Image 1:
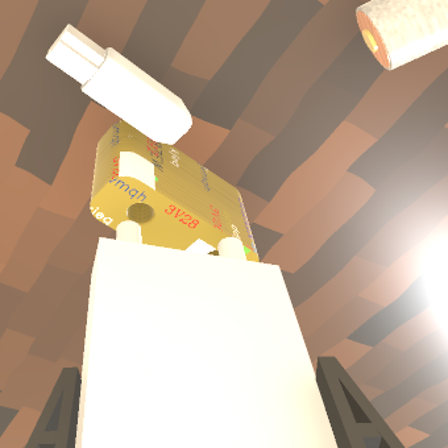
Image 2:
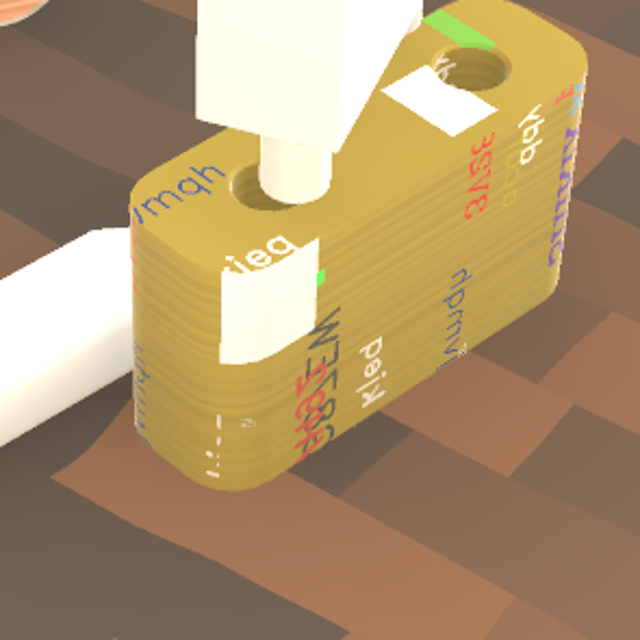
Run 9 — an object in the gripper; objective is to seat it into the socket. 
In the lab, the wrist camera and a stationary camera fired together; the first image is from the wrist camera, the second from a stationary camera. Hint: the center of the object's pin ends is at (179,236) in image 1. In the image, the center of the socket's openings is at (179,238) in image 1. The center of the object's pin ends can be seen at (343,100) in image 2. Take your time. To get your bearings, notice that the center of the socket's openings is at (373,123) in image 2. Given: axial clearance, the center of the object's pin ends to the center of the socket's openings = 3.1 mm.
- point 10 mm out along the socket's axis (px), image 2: (377,52)
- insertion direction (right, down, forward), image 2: [-0.01, 0.69, 0.73]
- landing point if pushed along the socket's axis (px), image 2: (342,122)
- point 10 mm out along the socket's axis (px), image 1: (182,261)
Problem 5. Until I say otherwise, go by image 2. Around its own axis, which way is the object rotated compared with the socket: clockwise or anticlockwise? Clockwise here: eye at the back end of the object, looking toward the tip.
anticlockwise
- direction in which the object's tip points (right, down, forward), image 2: [-0.01, 0.69, 0.73]
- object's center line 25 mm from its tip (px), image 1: (186,301)
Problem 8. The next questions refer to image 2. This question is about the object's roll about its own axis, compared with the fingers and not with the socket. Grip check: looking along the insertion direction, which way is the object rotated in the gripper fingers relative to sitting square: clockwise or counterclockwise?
Clockwise
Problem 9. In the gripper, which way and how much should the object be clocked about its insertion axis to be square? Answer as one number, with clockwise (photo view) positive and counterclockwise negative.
-18°
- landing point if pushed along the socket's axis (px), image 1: (178,229)
